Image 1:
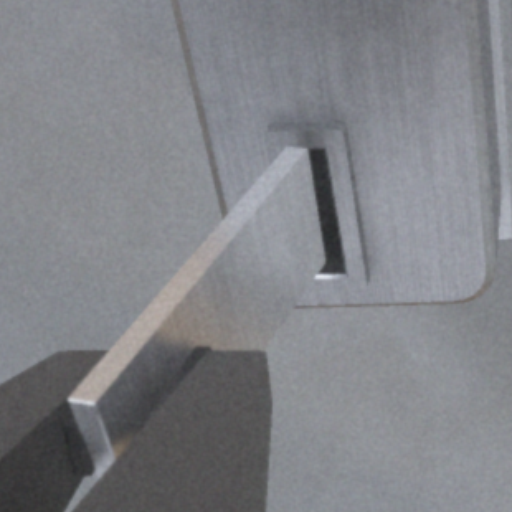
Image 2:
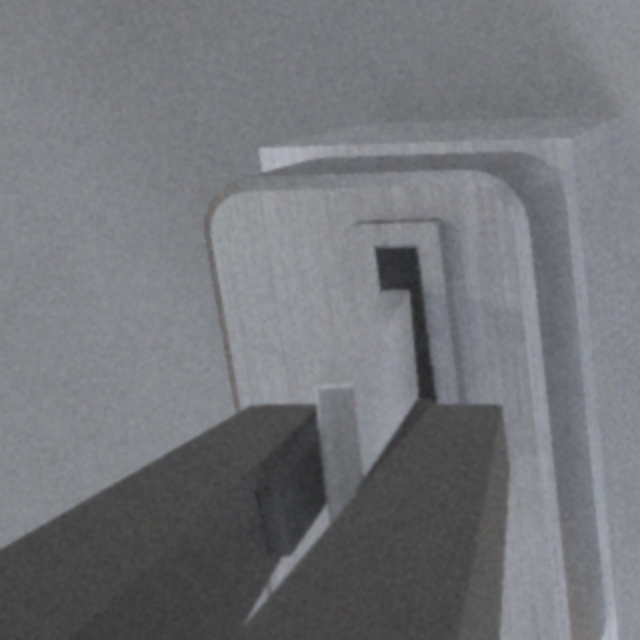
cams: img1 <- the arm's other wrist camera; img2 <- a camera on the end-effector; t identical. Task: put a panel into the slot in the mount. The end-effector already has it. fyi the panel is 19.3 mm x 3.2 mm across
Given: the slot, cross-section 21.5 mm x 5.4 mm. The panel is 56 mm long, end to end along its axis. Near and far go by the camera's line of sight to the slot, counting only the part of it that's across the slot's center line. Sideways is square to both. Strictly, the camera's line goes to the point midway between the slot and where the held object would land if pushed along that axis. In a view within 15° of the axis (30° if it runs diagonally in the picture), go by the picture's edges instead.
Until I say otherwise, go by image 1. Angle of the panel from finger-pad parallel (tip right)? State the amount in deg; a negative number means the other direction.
13
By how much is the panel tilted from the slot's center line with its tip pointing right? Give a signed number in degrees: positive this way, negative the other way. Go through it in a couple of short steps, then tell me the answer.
Tip at (307, 205)
50 mm back along its center line: (134, 429)
If it were straight, that would be at (228, 420)
The difference has a component of 87.0 px left
At about 9.29 px/mm, that's 87.0 / 9.29 = 9.4 mm
Its tail end leans asin(9.4 / 50) = 11° that way, so its tip points right
So: 11
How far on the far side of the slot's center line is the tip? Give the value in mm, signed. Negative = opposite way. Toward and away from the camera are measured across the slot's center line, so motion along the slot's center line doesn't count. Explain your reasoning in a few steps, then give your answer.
Image 1: tip at (307, 205), slot at (317, 215)
Image 2: tip at (402, 364), slot at (405, 330)
Let g be the gap along the axis, d the offset away from image 1's camera, and s the offset to the right in image 1
s ≈ -1.9 mm
In image 1 it looks -0.9 mm out along the axis: 0.51 g + 0.86 d + 0.01 s = -0.9
In image 2 it looks 2.9 mm out along the axis: 0.38 g - 0.79 d + 0.48 s = 2.9
Solving: g = 3.5 mm, d = -3.1 mm
So: -3.1
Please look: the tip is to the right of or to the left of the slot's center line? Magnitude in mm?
left, 1.9 mm
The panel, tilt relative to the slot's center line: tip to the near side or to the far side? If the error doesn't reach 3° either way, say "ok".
near side
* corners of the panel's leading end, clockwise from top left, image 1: (287, 145), (308, 148), (326, 261), (306, 258)
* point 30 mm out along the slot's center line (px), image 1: (279, 327)
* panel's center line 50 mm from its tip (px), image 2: (354, 472)
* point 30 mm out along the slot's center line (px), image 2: (316, 393)
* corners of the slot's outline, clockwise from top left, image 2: (373, 248), (415, 247), (436, 409), (395, 410)
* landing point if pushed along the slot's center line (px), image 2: (411, 357)
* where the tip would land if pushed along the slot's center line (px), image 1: (311, 194)
